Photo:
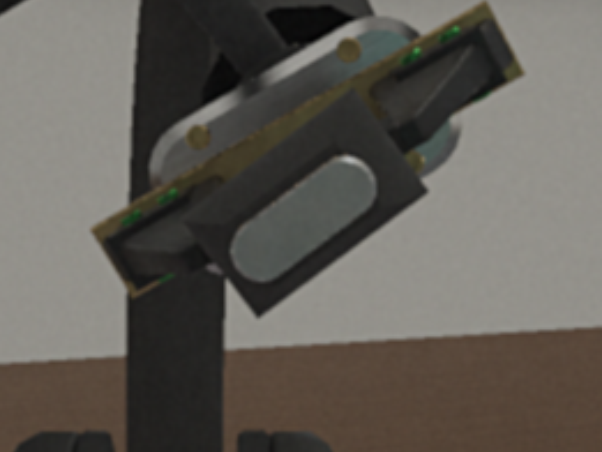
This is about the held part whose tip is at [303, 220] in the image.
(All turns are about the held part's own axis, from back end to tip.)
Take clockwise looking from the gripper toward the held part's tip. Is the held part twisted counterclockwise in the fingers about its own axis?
no
